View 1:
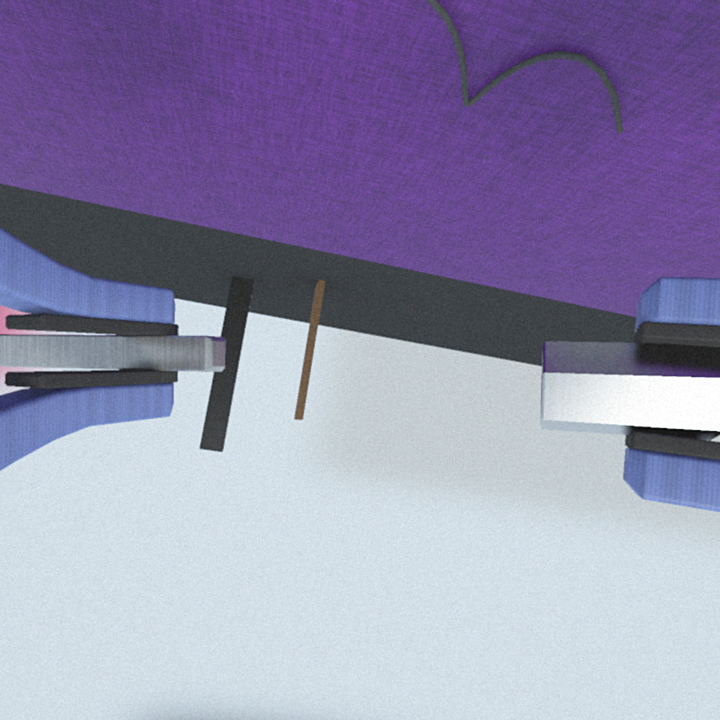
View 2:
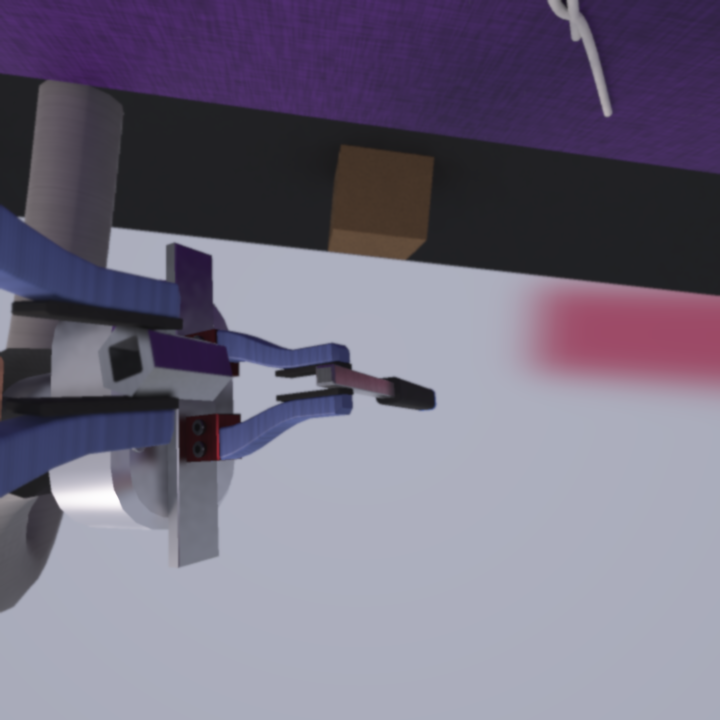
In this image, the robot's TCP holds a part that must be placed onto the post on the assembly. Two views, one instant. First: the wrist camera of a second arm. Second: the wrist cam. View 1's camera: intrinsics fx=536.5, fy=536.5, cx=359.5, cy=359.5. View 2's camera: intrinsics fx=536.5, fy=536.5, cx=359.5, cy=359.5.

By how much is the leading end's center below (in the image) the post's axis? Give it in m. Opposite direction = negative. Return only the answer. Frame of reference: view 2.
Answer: 0.0048
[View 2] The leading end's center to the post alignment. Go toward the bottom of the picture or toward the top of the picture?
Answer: Up
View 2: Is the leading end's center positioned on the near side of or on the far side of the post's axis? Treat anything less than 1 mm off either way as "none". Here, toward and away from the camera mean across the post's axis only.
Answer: Far side
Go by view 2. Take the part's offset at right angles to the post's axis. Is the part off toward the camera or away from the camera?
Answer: away from the camera
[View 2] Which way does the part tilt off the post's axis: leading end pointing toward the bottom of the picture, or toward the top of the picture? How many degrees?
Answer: 1.5° up
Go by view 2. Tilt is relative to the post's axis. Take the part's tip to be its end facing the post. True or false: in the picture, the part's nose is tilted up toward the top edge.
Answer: True
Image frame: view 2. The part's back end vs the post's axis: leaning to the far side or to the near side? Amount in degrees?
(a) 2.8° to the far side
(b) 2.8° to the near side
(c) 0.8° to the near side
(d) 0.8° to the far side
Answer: a
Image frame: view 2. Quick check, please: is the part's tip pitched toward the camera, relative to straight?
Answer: Yes
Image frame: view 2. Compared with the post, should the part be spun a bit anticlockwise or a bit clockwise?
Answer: clockwise
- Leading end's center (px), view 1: (541, 386)
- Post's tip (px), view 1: (219, 353)
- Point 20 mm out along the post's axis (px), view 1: (325, 355)
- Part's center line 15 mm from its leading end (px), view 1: (656, 390)
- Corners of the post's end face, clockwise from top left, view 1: (211, 338), (226, 339), (226, 368), (211, 368)
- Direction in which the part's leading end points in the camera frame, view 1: [-0.95, -0.03, 0.31]
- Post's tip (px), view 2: (324, 375)
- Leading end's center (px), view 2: (207, 370)
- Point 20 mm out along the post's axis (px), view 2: (295, 367)
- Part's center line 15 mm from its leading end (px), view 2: (155, 363)
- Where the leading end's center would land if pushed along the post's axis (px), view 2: (314, 388)
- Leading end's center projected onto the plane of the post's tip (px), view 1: (208, 376)
